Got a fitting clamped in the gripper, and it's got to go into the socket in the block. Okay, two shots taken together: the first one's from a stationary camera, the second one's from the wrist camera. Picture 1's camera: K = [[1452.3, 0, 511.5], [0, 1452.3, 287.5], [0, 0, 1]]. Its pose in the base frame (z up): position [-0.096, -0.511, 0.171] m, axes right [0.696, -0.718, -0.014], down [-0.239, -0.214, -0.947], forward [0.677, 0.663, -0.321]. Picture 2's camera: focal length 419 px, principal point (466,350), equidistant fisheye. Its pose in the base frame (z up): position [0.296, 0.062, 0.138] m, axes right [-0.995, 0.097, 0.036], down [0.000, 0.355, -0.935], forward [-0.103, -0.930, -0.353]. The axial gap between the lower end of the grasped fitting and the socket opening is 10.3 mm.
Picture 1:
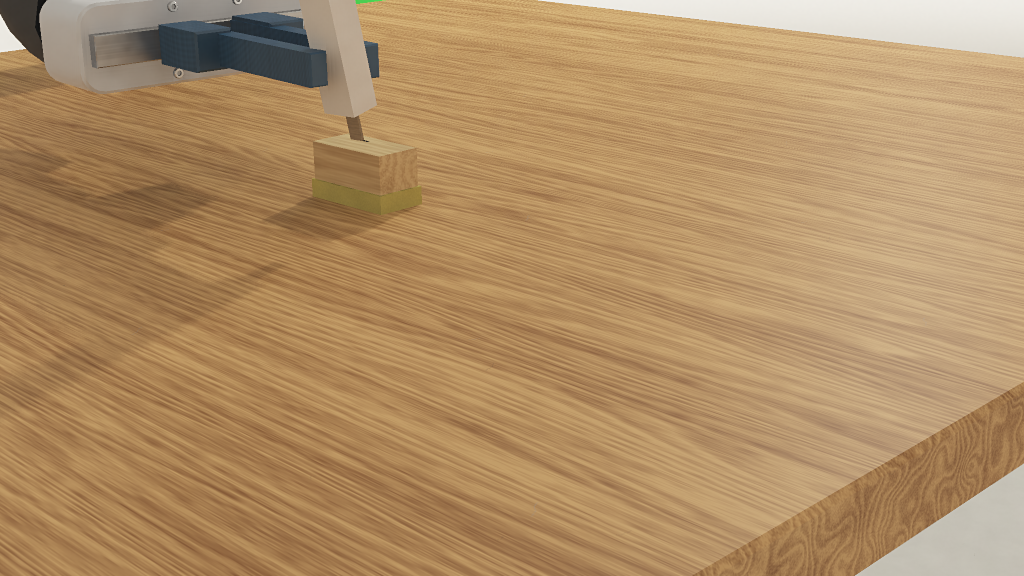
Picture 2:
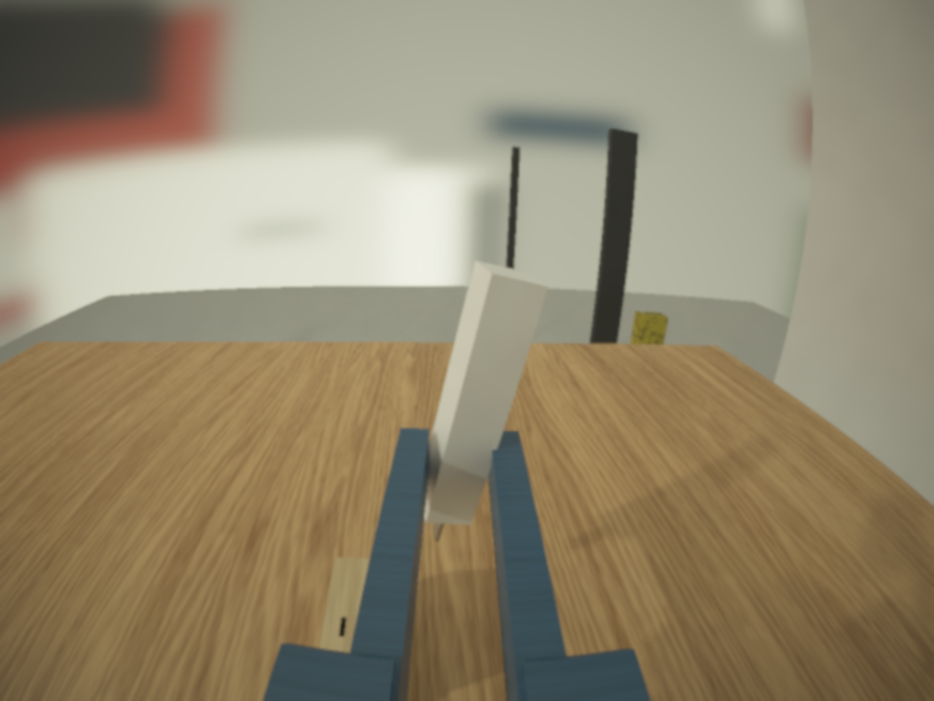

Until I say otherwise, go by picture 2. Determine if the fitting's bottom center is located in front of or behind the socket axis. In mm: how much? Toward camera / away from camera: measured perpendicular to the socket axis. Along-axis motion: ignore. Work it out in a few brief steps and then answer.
Picture 2: bottom at (435,534), socket at (342,626)
Picture 1: bottom at (357,139), socket at (363,140)
Let g be the gap along the axis, d the offset away from picture 2's camera, and s the offset to the right in picture 2
s ≈ 33.4 mm
In picture 2 it looks 21.6 mm out along the axis: 0.54 g + 0.82 d - 0.19 s = 21.6
In picture 1 it looks 0.5 mm out along the axis: 0.98 g - 0.15 d - 0.16 s = 0.5
Solving: g = 10.2 mm, d = 27.4 mm
So: Behind, 27.4 mm

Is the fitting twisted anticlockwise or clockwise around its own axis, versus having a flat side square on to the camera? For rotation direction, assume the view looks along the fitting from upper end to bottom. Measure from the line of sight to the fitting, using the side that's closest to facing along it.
Anticlockwise

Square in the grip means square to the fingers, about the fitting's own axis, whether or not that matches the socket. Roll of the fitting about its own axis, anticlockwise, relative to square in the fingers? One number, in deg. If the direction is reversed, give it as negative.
11

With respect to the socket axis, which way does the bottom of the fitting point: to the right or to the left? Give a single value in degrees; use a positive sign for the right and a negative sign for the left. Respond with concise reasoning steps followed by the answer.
Bottom at (435,534)
50 mm back along its center line: (472,407)
If it were straight, that would be at (435,405)
The difference has a component of 36.6 px to the right
At about 3.57 px/mm, that's 36.6 / 3.57 = 10.3 mm
Its upper end leans asin(10.3 / 50) = 12° that way, so its bottom points to the left
So: -12

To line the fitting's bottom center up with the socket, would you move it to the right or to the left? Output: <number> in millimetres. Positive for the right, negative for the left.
-33.4
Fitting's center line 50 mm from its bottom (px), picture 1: (332,27)
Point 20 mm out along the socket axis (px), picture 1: (361,97)
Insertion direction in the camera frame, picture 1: [0.01, 0.95, 0.32]
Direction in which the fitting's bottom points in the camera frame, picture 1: [0.15, 0.88, 0.46]
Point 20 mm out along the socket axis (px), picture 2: (330,589)
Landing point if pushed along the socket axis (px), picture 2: (435,554)
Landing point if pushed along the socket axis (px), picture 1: (358,163)

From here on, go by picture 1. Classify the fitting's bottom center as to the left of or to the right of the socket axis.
Left

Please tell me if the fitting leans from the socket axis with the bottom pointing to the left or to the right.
Right
